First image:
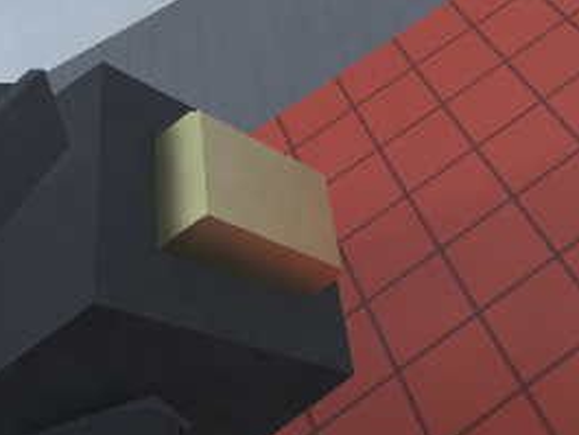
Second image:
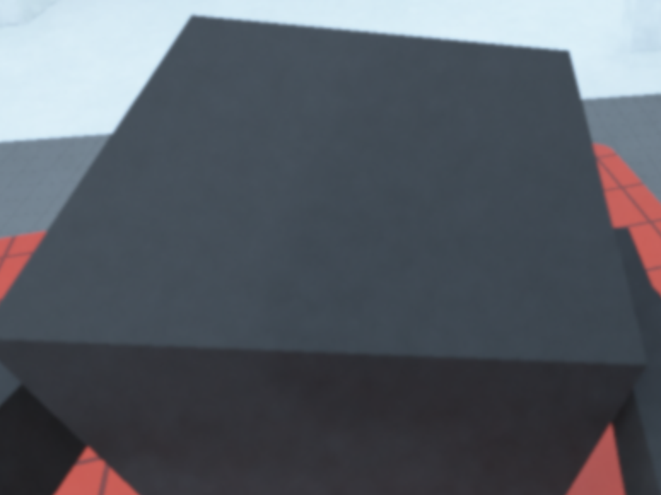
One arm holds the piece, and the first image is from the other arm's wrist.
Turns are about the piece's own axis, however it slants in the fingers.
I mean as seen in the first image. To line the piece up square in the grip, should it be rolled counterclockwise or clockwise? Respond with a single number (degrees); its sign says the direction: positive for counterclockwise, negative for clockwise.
-7

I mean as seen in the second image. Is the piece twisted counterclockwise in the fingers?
no

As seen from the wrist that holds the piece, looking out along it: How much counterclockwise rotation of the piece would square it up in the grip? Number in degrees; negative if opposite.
+7
